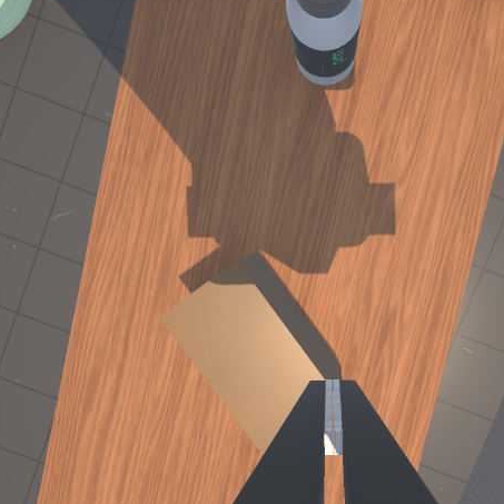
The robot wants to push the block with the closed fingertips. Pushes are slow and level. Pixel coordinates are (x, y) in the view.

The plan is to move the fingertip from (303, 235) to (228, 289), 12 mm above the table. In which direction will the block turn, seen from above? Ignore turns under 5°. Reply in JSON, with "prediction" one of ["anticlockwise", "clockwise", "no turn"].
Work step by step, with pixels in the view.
In the view, it goes mostly left.
The center of mass is at (261, 344). Projected to the push's height, it's at (266, 336).
The push's line passes above the center of mass.
Pushing left, above the center of mass, turns it counterclockwise.
Answer: {"prediction": "anticlockwise"}
